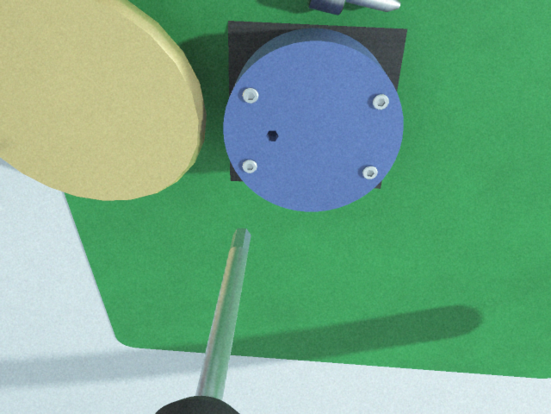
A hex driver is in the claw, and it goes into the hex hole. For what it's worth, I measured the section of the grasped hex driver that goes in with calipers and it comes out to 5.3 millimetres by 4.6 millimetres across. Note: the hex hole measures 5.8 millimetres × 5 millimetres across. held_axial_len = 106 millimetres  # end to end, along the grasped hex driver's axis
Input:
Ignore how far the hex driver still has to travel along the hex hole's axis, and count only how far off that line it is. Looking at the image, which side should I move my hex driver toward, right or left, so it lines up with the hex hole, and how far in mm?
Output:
Right, 5.0 mm
